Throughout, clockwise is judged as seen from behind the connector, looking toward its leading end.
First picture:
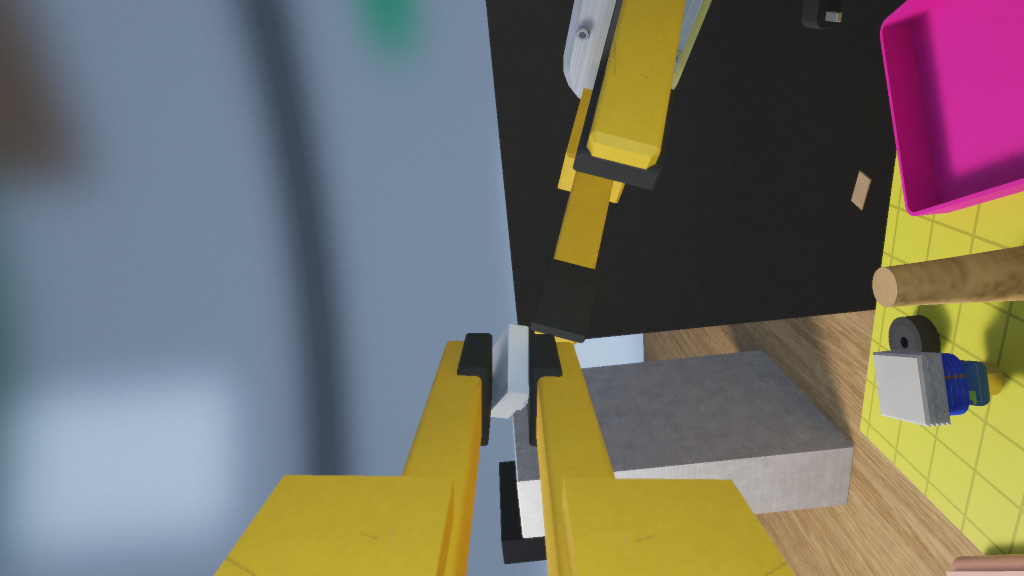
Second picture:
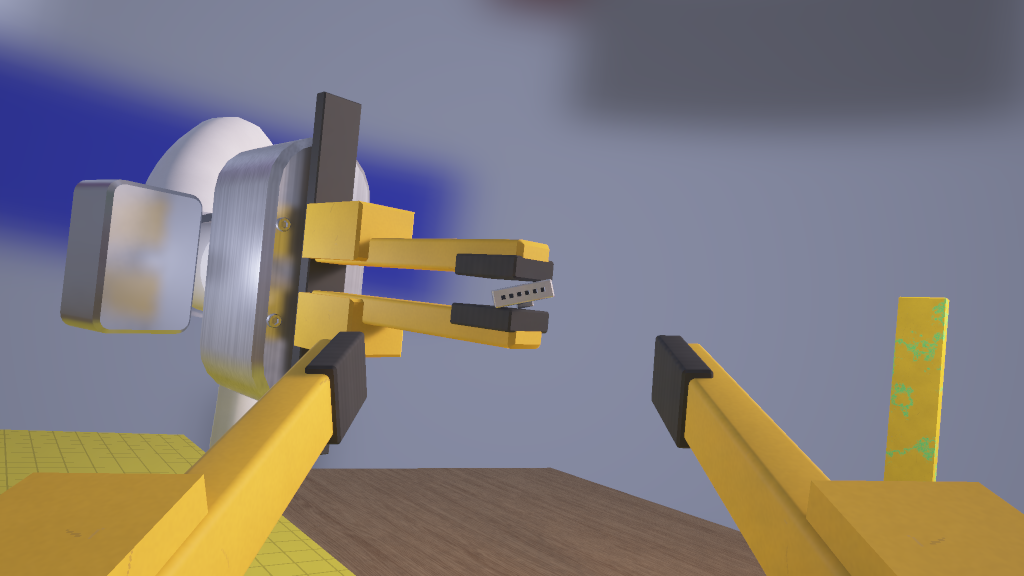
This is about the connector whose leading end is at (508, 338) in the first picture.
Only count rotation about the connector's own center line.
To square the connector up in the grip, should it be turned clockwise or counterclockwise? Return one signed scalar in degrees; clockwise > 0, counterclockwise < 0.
-17

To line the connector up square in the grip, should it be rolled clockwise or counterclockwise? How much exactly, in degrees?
Counterclockwise, 17°
